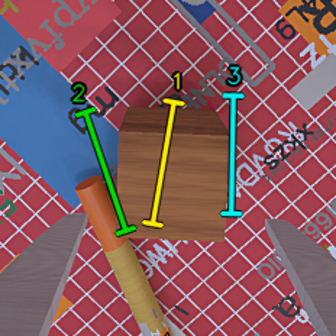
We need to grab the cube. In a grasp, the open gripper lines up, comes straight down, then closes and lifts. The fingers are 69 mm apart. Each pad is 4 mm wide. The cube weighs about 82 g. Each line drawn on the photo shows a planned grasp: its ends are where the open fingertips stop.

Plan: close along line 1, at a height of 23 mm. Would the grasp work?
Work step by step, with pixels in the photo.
Open fingertips: (152, 223) and (173, 102)
Way in: clear.
The fingers overlap it by 29 mm from their tips.
Width at the pads: 52 mm
Once gripped, the pads press on it about 5° from head-on.
Weight: about 82 g
Center of mass: (170, 166), 4 mm horizontally from the middle of where it's gripped
The pads can hold that.
Answer: Yes.
